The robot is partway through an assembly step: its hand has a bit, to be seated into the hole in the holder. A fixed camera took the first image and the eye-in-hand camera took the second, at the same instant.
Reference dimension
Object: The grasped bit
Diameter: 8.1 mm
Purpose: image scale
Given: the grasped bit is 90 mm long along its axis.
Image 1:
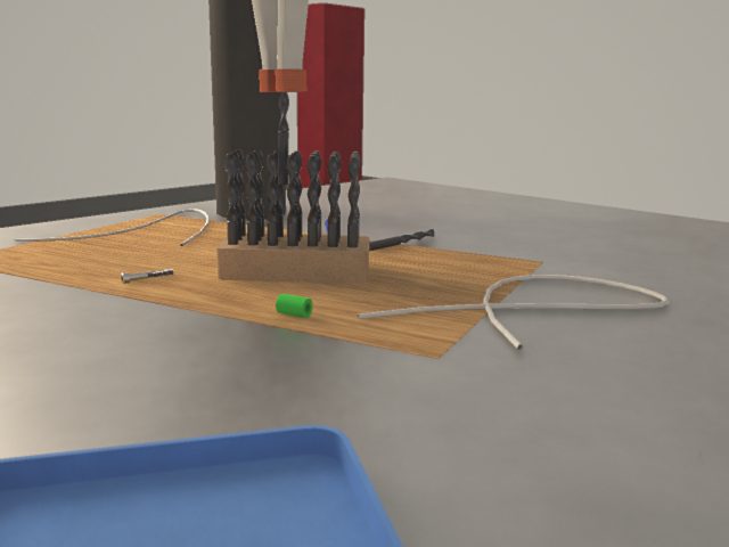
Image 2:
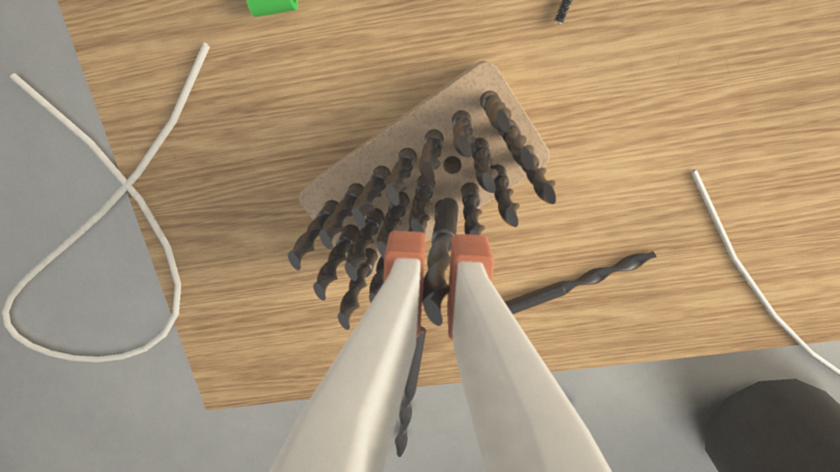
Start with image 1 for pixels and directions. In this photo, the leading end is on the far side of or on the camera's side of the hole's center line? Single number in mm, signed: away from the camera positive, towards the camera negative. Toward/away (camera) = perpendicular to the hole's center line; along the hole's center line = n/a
+4.6
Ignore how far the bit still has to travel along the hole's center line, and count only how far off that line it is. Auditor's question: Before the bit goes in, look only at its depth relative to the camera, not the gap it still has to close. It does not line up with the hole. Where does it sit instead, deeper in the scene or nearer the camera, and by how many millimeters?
Deeper in the scene, 4.6 mm
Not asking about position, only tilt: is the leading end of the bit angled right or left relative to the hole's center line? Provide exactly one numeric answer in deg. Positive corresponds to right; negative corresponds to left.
-1
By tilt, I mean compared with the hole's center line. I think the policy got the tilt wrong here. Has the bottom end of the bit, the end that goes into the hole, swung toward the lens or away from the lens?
away
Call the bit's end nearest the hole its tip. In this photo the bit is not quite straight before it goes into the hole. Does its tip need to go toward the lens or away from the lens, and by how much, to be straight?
Toward the lens, 2°
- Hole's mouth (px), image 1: (275, 240)
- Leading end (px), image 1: (283, 184)
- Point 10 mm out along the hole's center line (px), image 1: (275, 227)
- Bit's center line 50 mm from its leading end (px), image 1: (283, 118)
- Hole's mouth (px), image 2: (452, 165)
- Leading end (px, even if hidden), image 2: (448, 206)
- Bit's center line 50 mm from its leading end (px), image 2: (441, 252)
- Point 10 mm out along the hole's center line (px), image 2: (452, 169)
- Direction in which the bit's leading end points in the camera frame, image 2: [0.09, -0.33, 0.94]
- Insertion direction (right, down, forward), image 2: [0.06, -0.34, 0.94]
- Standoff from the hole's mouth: 43.0 mm
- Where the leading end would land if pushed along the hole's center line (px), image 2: (448, 180)
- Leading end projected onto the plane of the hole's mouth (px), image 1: (283, 239)
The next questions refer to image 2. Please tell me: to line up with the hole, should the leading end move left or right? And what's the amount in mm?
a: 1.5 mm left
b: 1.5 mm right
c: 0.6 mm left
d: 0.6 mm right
b
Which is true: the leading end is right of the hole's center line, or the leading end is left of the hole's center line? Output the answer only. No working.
Left
